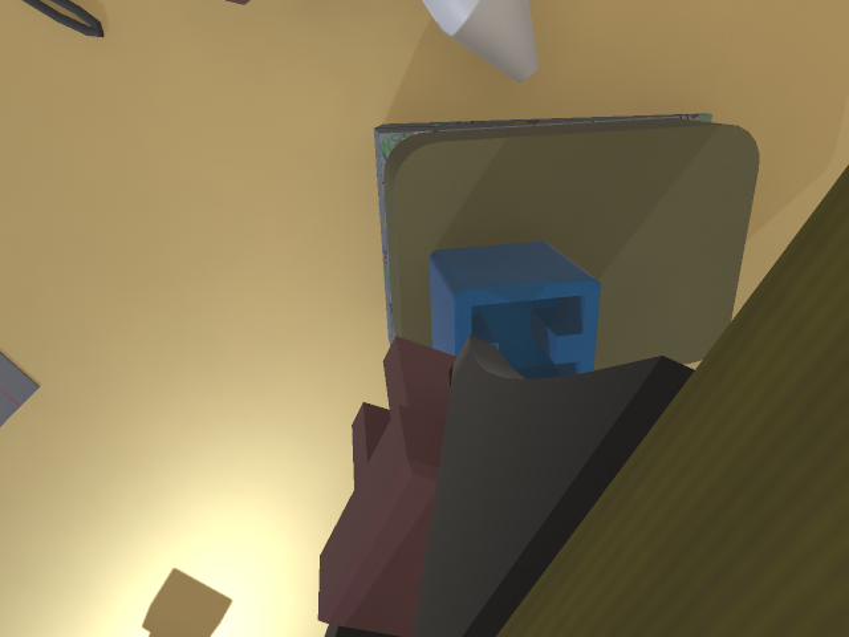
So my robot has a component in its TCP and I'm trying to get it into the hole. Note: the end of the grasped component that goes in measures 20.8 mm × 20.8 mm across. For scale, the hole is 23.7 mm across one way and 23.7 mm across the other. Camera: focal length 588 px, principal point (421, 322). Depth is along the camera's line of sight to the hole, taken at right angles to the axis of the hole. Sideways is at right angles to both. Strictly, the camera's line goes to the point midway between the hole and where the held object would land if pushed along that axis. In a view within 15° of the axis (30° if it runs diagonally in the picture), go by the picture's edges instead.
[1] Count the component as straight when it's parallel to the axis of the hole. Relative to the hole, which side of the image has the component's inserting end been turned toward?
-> Right

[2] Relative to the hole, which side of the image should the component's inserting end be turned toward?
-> Left

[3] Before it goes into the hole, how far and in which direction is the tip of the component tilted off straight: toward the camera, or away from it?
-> 4° toward the camera

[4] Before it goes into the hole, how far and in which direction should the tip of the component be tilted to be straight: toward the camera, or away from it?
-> 4° away from the camera

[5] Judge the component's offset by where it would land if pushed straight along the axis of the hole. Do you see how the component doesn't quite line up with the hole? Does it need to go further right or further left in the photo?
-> It needs to go further right.

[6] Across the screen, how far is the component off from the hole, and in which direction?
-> 22.2 mm to the left

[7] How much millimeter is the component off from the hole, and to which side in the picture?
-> 22.2 mm to the left

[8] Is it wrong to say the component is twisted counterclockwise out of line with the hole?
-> Yes

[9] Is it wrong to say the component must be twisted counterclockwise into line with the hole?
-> No

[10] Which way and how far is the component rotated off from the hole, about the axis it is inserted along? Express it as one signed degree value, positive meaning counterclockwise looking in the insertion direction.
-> -27°
